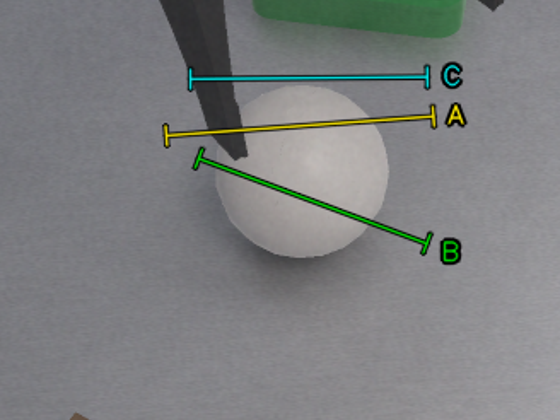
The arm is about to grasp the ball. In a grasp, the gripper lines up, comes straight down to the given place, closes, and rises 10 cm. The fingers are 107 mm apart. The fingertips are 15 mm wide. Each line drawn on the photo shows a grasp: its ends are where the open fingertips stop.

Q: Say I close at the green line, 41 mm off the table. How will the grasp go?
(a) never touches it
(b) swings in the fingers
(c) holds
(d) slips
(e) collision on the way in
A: c
